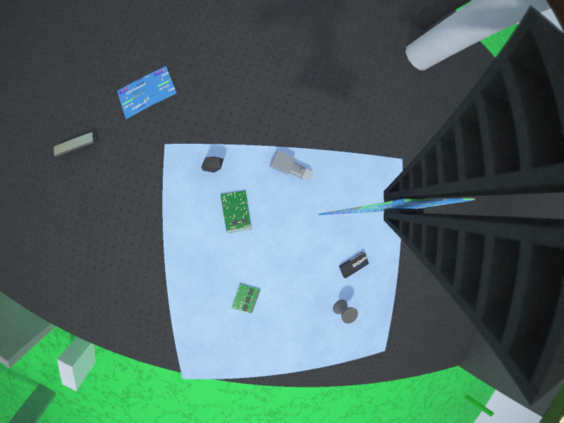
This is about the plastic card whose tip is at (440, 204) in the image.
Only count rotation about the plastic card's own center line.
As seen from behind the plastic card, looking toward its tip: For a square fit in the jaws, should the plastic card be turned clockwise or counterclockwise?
clockwise
